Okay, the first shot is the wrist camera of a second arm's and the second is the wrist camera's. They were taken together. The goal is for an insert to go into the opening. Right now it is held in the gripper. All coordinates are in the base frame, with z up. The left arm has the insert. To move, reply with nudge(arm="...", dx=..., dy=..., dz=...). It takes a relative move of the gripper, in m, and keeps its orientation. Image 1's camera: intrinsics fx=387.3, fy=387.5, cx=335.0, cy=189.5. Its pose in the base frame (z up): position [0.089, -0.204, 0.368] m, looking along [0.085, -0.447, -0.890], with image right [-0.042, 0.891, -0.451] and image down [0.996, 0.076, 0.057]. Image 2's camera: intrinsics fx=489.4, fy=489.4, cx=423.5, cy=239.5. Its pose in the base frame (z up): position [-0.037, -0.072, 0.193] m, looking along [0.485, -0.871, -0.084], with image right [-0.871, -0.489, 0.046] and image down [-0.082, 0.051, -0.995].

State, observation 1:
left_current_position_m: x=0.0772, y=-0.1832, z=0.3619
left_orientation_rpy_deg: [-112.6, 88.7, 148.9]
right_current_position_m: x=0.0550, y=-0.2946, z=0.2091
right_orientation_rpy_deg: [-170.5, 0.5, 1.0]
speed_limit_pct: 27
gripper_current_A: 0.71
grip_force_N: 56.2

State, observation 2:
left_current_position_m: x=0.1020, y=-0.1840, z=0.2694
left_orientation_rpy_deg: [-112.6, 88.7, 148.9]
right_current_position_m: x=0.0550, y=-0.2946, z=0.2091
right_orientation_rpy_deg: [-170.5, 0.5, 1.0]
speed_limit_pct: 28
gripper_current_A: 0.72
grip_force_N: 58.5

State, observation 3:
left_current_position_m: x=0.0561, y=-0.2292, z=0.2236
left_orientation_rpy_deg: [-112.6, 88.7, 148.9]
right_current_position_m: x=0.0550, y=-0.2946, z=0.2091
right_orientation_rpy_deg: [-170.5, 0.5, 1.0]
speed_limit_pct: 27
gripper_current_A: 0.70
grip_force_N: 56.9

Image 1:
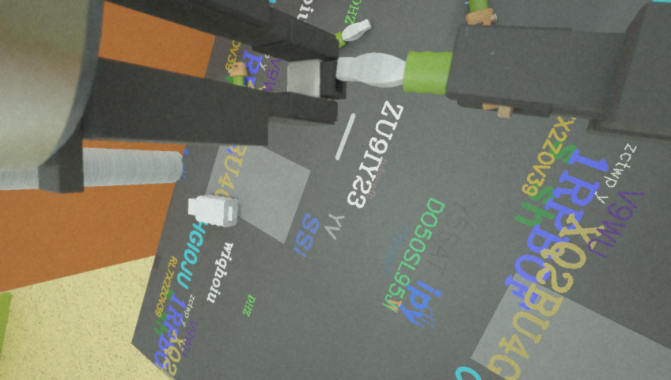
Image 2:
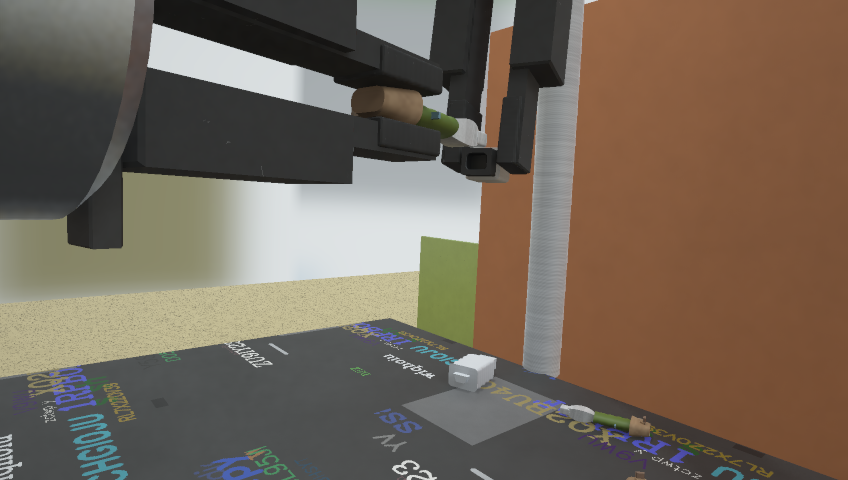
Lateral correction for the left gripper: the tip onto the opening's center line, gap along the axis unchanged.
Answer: nudge(arm="left", dx=0.0027, dy=0.0005, dz=-0.0085)
